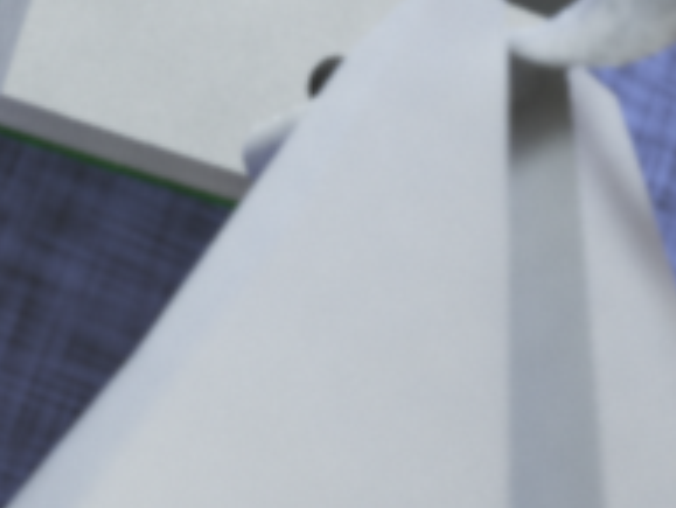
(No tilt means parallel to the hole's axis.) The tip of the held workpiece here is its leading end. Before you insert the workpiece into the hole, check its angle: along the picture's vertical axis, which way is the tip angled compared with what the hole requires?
Down

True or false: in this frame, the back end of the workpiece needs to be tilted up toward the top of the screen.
False

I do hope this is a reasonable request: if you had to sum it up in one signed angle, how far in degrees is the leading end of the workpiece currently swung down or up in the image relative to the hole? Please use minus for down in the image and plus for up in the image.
-9°

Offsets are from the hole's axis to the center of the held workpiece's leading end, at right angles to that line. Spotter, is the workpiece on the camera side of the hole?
Yes

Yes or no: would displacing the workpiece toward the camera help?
No

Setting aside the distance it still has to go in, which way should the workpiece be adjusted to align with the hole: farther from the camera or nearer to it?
Farther

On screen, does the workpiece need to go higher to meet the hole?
Yes

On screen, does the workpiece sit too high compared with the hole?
No

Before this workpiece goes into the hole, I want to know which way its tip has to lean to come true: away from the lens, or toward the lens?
Away from the lens
